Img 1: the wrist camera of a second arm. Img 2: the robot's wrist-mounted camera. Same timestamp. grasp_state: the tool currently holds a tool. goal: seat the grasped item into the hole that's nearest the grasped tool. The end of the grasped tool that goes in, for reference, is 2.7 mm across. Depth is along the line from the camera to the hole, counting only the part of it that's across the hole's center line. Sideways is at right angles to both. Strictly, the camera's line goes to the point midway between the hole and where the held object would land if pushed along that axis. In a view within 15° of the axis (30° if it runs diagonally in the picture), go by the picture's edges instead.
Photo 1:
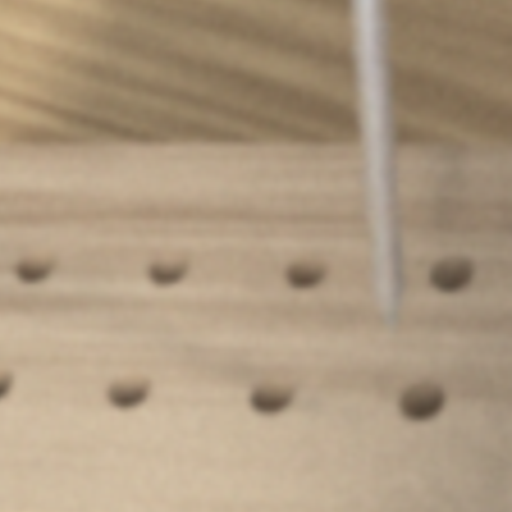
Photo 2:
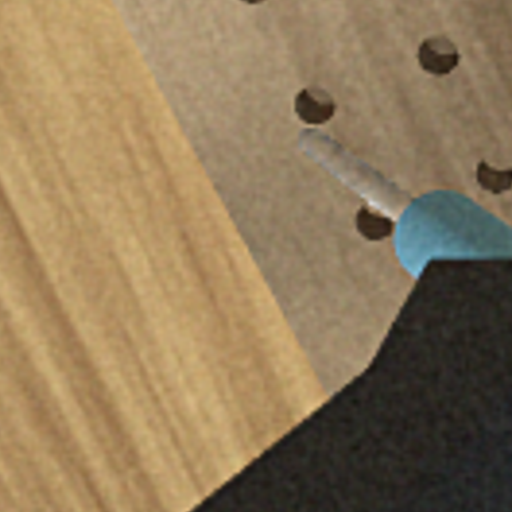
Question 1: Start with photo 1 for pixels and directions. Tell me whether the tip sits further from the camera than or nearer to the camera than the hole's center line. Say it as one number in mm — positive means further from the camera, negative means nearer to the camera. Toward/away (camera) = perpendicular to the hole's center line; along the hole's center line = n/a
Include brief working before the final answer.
Photo 1: tip at (391, 334), hole at (421, 401)
Photo 2: tip at (300, 132), hole at (314, 105)
Let g be the gap along the axis, d the offset away from photo 1's camera, and s the offset to the right in photo 1
s ≈ -0.3 mm
In photo 1 it looks 6.3 mm out along the axis: 0.61 g + 0.79 d = 6.3
In photo 2 it looks 3.0 mm out along the axis: 0.37 g - 0.91 d + 0.19 s = 3.0
Solving: g = 9.6 mm, d = 0.6 mm
So: 0.6
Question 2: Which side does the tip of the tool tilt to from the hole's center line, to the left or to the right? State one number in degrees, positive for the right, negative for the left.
-16
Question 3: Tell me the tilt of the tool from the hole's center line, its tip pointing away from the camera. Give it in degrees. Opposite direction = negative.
-22
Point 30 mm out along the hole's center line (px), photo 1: (335, 185)
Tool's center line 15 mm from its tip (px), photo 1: (380, 174)
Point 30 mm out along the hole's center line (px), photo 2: (264, 216)
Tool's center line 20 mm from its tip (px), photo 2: (361, 177)
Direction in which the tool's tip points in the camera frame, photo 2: [-0.43, -0.28, 0.86]
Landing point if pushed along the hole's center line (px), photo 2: (314, 100)
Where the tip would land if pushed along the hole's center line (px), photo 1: (416, 397)
